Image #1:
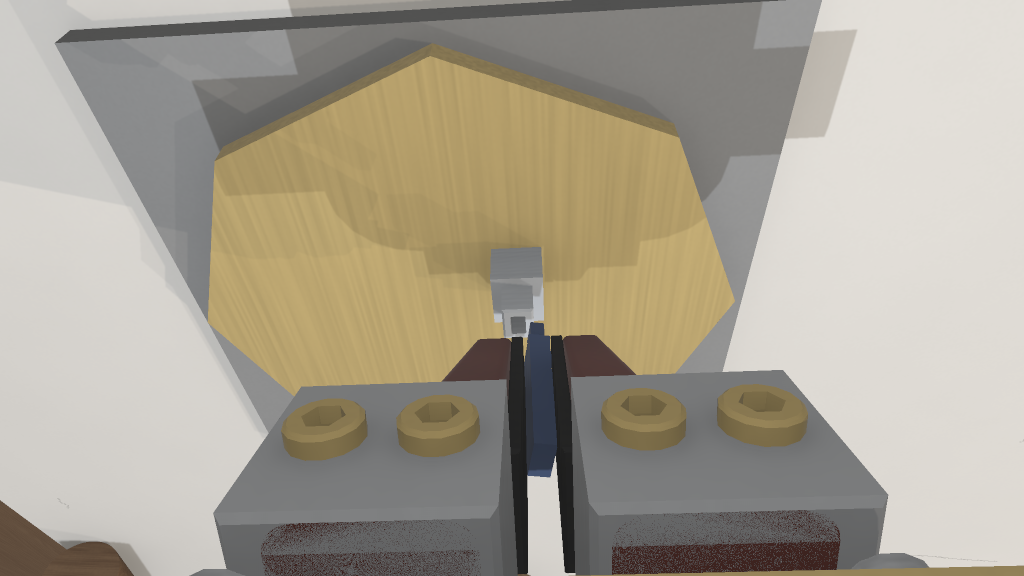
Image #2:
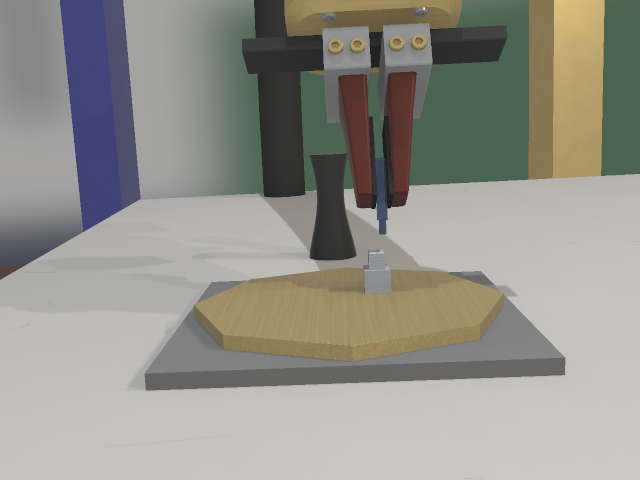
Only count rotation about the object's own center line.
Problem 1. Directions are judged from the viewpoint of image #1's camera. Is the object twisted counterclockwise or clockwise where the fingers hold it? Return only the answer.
Clockwise

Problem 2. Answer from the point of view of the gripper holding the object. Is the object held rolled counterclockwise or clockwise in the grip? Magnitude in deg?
10° clockwise
